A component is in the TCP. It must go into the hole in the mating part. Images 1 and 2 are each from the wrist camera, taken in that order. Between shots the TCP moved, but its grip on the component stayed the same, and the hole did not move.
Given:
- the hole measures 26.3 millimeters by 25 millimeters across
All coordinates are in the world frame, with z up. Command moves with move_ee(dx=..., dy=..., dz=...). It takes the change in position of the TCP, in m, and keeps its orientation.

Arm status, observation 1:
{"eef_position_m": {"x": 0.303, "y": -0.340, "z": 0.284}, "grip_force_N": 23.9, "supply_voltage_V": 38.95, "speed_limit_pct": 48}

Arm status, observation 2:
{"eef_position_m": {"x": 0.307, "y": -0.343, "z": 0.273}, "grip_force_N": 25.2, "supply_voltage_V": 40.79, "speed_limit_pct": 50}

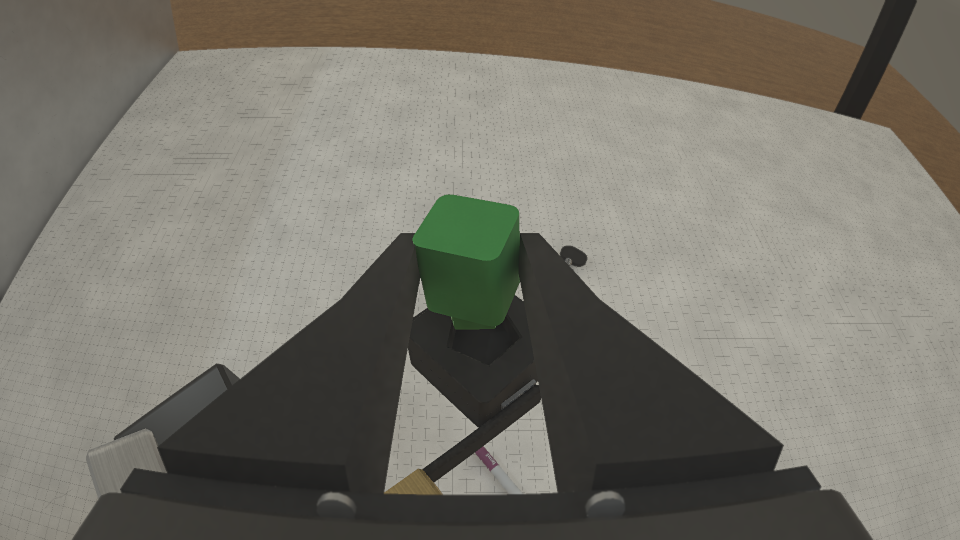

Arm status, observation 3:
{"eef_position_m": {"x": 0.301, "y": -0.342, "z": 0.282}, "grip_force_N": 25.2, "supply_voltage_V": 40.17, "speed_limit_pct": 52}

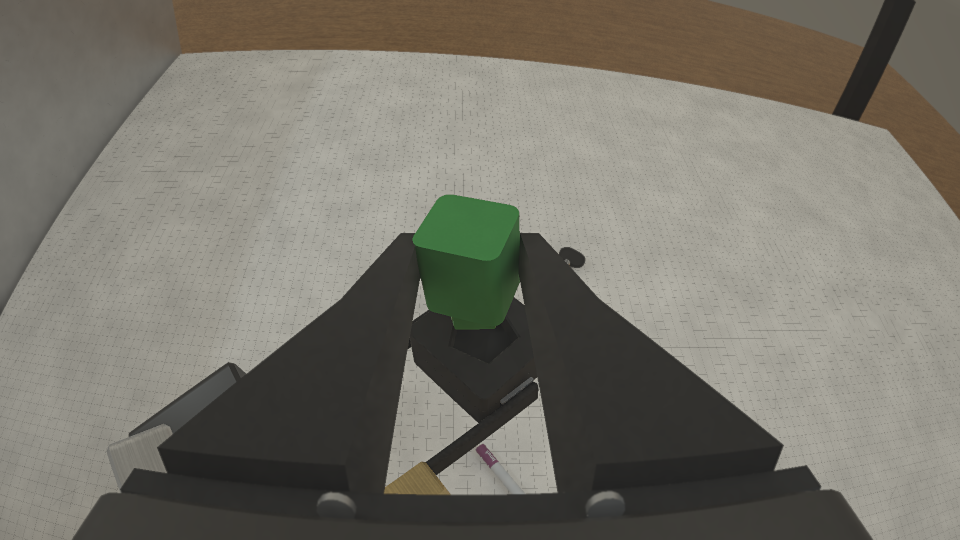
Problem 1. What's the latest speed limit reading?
52%
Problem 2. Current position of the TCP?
{"x": 0.301, "y": -0.342, "z": 0.282}
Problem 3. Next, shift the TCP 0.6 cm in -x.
move_ee(dx=-0.006, dy=0.000, dz=0.000)
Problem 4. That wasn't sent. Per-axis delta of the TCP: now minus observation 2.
{"x": -0.006, "y": 0.001, "z": 0.009}
